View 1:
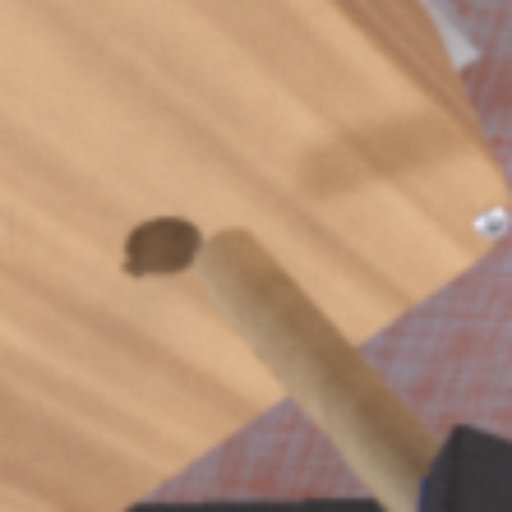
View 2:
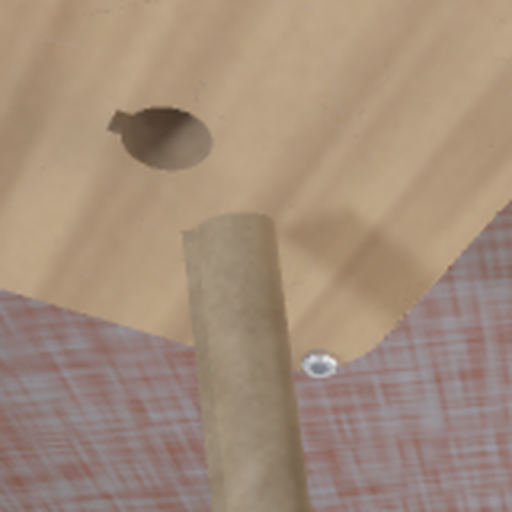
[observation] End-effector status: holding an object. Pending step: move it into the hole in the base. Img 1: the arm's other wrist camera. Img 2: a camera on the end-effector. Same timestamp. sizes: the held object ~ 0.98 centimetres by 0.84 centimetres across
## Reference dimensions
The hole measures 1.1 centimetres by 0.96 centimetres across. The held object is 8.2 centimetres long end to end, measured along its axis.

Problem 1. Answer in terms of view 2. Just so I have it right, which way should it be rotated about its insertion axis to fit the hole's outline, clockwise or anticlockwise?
Clockwise
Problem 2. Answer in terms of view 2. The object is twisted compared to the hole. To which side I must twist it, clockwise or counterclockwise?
Clockwise
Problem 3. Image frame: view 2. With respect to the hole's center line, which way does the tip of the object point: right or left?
left
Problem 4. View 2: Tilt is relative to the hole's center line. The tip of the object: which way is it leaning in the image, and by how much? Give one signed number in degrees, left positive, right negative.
10°
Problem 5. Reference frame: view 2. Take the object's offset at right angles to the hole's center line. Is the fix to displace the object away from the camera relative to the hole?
No
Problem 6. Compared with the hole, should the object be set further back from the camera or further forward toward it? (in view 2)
Further forward
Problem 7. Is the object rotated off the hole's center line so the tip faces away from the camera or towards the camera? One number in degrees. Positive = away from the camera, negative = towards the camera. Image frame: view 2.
-18
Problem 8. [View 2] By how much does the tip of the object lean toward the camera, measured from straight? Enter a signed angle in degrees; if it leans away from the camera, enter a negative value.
18°
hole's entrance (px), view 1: (165, 246)
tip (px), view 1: (224, 255)
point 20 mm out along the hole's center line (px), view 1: (186, 358)
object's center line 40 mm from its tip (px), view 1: (414, 472)
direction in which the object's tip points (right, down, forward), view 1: [-0.64, -0.59, 0.49]
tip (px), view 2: (235, 227)
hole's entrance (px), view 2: (167, 139)
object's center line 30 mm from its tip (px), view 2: (268, 504)
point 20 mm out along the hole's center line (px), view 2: (152, 287)
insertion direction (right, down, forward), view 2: [-0.03, -0.84, 0.53]
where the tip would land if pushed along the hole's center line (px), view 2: (239, 163)
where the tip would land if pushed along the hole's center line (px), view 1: (213, 207)
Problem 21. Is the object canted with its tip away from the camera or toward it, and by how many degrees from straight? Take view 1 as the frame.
Tip toward the camera, 3°
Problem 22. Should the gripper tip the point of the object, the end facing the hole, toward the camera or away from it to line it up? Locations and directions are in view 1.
Away from it
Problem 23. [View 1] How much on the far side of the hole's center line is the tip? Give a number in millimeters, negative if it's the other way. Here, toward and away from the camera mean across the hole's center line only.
-4.8
